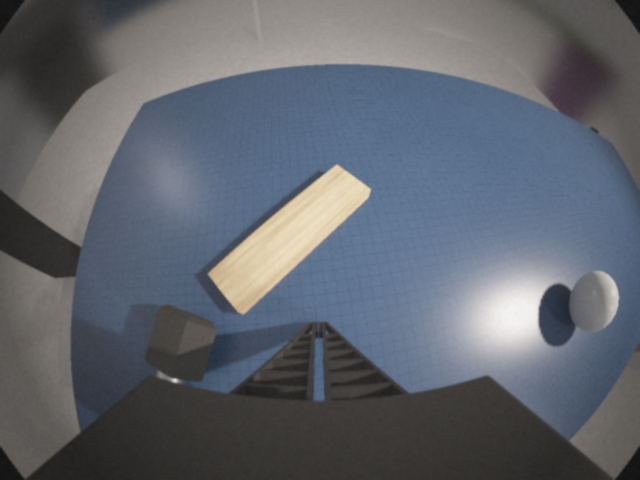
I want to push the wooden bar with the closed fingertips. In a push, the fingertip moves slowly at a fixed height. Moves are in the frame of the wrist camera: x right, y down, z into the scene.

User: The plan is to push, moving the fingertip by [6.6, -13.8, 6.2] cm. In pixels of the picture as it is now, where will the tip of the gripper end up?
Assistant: [386, 158]

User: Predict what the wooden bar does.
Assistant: It slides along with almost no turn.
